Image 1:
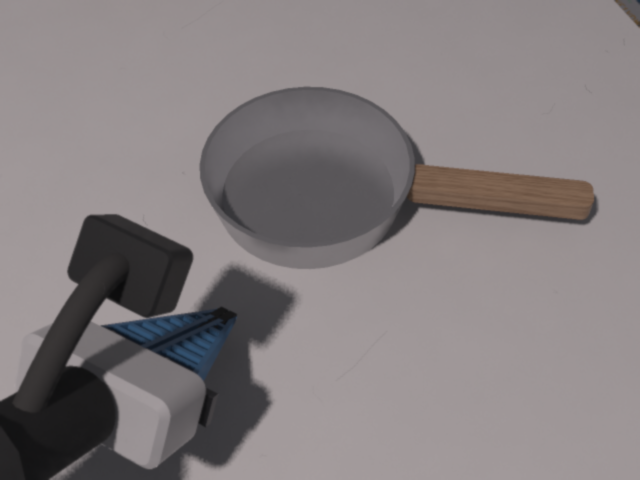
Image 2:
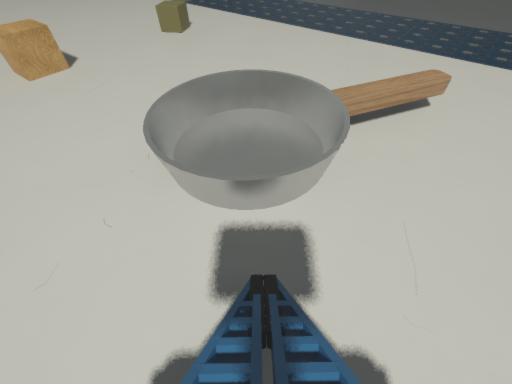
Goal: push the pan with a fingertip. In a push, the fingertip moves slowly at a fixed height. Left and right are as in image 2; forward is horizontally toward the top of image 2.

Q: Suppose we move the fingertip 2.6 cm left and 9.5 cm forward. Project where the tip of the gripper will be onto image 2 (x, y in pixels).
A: (224, 154)

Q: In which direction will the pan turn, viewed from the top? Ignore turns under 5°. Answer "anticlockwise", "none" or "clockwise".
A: clockwise
